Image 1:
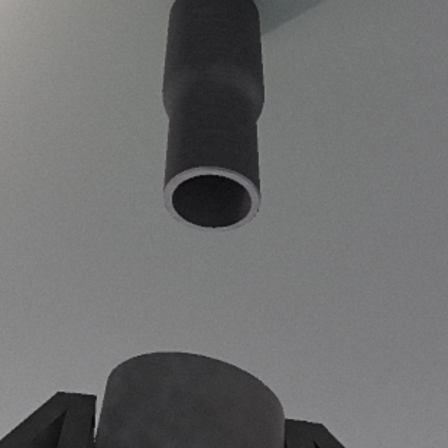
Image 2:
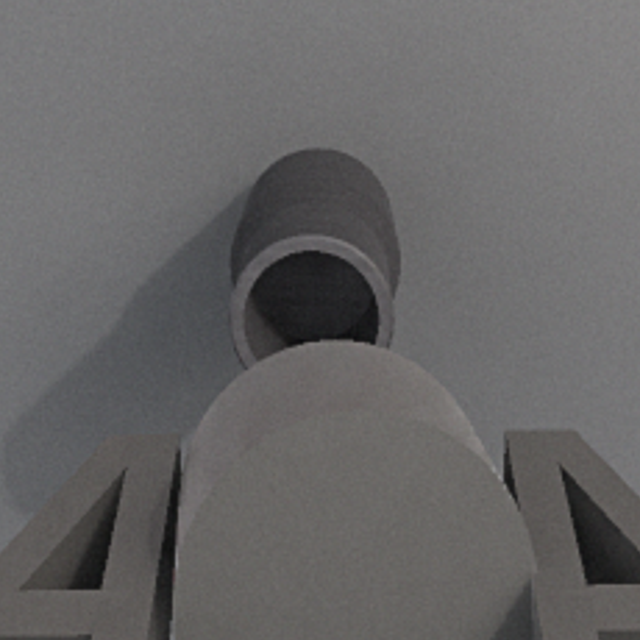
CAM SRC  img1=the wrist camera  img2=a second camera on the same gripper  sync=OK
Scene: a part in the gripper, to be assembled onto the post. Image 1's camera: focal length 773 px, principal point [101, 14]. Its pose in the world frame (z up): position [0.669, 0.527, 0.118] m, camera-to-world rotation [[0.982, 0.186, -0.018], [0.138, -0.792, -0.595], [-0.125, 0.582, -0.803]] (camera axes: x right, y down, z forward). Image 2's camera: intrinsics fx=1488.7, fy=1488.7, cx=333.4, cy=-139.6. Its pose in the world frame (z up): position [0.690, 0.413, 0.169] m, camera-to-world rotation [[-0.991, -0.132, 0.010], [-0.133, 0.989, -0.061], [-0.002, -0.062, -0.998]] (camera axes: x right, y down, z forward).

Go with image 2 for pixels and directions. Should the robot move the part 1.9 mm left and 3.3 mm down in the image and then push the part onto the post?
No. That move goes the wrong way. Swing the part's tail end 4.8° left, pivoting on its leading end. Shift the part 1.9 mm left and 3.3 mm up in the image. Then slide it straight on.
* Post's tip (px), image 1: [211, 201]
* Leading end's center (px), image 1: [193, 400]
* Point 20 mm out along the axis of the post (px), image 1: [209, 330]
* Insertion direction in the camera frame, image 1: [0.13, -0.58, 0.80]
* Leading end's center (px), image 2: [333, 495]
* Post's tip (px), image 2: [311, 319]
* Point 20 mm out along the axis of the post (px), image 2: [306, 390]
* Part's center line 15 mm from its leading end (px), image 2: [356, 596]
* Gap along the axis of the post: 30.6 mm
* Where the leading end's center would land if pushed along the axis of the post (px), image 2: [334, 360]
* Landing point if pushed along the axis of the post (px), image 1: [199, 184]

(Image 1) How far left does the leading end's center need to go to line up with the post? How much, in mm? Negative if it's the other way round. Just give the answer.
-1.6
